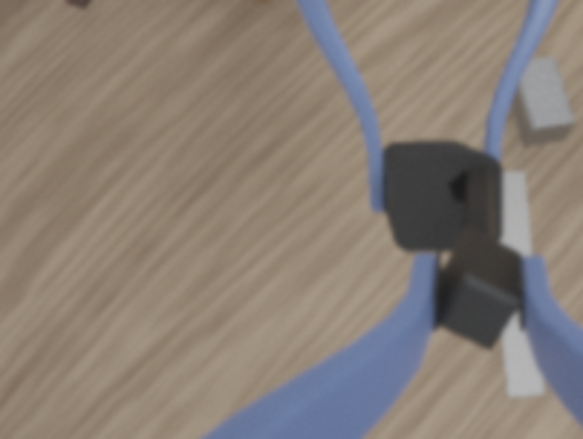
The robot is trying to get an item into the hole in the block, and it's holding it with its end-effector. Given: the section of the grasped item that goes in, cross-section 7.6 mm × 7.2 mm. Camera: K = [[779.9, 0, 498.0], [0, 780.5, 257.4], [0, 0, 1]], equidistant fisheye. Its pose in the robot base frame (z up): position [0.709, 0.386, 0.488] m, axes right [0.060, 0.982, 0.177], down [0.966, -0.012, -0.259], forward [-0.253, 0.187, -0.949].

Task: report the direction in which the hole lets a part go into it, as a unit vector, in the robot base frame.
[-0.45, 0.00, -0.89]

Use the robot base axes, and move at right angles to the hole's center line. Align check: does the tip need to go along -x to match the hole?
No

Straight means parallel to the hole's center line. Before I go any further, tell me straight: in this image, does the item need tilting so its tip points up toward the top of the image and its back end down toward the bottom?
No

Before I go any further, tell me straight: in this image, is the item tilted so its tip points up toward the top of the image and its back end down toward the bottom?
Yes

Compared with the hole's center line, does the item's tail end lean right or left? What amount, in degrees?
9° left

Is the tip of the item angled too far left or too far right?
Too far right

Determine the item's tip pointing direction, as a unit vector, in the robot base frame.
[-0.61, 0.16, -0.78]

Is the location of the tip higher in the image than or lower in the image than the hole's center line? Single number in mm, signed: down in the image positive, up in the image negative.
-3

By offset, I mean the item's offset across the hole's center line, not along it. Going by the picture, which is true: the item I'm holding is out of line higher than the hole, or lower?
higher

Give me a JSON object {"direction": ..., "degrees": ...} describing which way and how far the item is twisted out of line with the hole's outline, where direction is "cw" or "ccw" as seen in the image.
{"direction": "cw", "degrees": 28}

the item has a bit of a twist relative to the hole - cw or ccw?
cw

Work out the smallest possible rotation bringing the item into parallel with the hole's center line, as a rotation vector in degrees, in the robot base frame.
[-8, -11, 4]

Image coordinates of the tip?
[479, 177]

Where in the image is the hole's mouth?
[465, 188]

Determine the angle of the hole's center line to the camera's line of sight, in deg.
11

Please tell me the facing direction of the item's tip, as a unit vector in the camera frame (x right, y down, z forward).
[-0.02, -0.39, 0.92]

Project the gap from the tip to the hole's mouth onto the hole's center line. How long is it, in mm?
Can't tell exactly when looking along the axis: about 0 to 14 mm. A side view would settle it.

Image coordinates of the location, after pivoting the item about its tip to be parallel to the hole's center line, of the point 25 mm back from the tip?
[496, 188]

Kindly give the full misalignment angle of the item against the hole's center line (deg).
14
